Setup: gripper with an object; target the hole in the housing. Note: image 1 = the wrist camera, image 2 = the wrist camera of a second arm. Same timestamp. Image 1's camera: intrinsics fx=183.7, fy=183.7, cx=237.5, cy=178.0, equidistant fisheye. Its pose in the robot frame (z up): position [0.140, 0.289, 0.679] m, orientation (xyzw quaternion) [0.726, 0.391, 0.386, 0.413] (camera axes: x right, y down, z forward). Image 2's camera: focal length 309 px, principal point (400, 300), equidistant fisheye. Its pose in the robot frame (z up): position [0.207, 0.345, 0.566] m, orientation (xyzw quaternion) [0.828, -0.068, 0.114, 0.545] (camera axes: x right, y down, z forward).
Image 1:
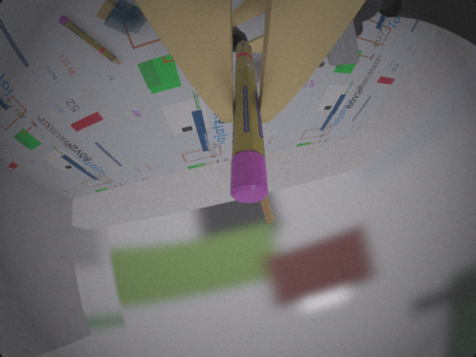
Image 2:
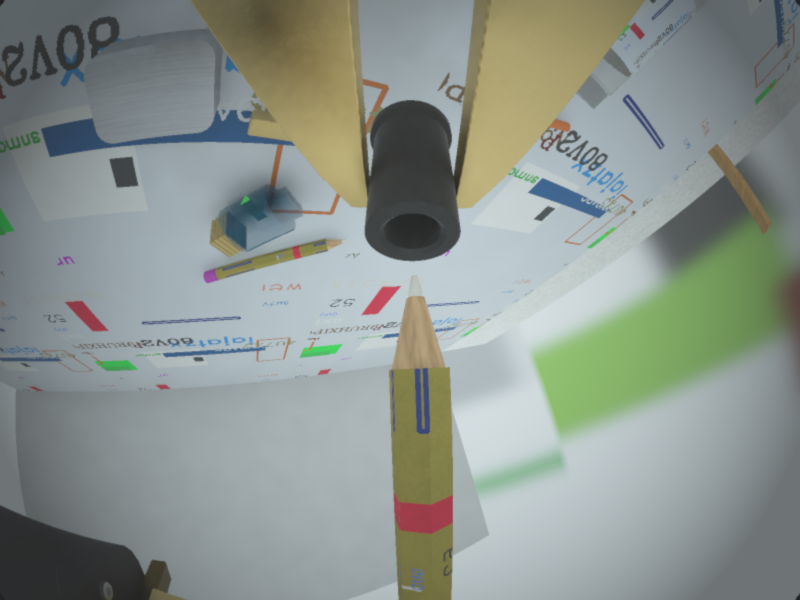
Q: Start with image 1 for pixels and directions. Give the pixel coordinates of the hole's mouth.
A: (235, 41)

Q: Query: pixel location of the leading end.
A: (242, 41)

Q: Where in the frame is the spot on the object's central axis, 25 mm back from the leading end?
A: (243, 51)

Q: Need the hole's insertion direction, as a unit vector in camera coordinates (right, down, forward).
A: [-0.16, -0.78, 0.60]

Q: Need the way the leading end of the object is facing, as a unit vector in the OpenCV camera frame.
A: [0.01, -0.87, 0.50]

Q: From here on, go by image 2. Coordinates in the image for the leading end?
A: (414, 275)

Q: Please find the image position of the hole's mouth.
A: (412, 236)

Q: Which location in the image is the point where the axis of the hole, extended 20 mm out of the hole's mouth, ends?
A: (413, 322)

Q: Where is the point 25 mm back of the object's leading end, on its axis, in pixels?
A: (420, 415)

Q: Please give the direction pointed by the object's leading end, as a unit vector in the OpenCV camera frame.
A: [-0.03, -0.97, 0.24]

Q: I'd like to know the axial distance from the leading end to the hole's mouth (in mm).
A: 13

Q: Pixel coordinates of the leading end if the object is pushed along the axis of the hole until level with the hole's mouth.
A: (413, 222)

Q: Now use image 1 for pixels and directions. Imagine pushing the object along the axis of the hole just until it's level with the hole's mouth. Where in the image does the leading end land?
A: (240, 38)

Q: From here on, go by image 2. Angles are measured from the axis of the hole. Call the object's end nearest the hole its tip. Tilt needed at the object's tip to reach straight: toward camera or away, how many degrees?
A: Away, 12°

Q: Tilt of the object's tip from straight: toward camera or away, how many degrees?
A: Toward, 12°

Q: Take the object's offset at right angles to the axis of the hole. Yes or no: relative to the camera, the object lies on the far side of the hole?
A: No

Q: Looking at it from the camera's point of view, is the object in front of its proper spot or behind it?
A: front
